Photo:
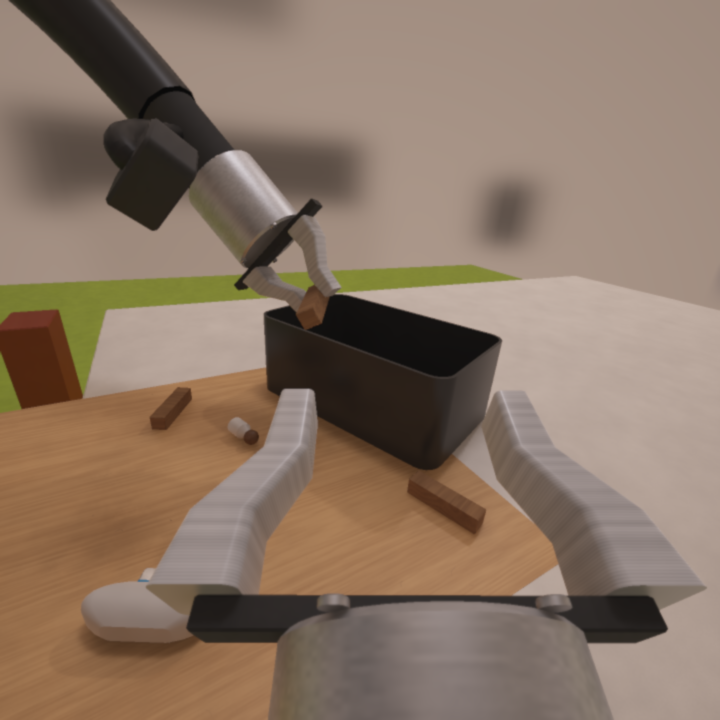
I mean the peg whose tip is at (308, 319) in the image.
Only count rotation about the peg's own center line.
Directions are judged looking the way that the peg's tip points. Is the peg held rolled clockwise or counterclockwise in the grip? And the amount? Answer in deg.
counterclockwise, 19.3°
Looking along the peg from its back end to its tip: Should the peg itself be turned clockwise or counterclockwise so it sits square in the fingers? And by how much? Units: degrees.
clockwise, 19.3°
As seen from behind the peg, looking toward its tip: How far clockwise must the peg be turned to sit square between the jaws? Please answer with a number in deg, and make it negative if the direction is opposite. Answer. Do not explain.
19.3
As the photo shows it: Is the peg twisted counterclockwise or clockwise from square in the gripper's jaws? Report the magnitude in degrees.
clockwise, 19.3°
